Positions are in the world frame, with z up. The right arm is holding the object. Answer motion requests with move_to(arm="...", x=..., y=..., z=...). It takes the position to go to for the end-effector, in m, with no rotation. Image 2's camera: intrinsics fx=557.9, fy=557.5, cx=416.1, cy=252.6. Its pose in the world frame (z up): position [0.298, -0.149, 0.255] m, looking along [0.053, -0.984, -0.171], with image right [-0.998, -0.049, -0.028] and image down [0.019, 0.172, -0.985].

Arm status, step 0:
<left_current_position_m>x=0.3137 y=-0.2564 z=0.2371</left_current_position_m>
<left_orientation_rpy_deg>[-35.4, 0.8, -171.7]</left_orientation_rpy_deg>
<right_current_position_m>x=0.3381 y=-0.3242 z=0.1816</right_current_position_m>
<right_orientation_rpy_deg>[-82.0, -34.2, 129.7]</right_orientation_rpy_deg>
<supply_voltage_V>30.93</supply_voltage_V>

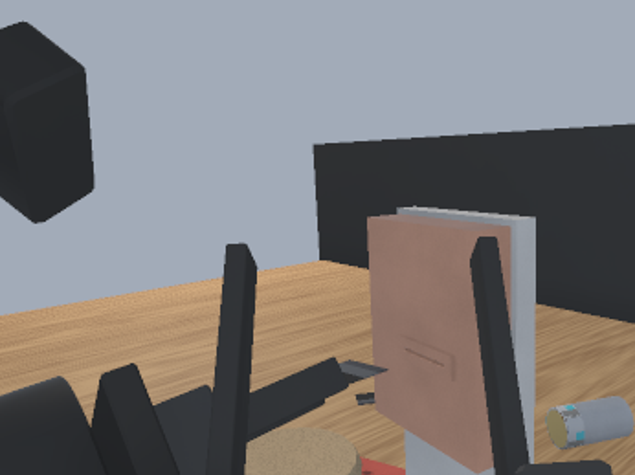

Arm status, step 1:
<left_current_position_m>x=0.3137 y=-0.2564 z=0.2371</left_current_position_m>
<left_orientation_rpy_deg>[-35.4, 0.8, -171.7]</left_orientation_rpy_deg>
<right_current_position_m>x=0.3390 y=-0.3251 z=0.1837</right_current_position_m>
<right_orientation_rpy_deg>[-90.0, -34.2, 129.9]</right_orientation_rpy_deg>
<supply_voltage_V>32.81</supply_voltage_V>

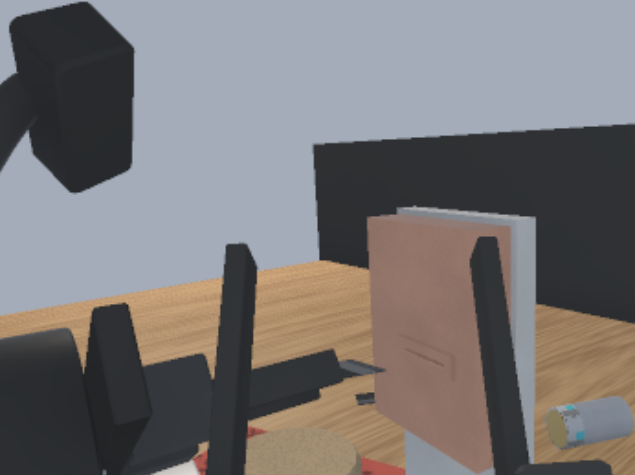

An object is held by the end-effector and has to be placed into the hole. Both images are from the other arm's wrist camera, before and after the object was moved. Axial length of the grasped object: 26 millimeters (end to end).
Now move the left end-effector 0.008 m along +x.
move_to(arm="left", x=0.3217, y=-0.2564, z=0.2371)
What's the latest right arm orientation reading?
[-90.0, -34.2, 129.9]
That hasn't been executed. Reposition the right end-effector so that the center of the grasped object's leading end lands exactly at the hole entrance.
move_to(arm="right", x=0.3200, y=-0.3384, z=0.1814)
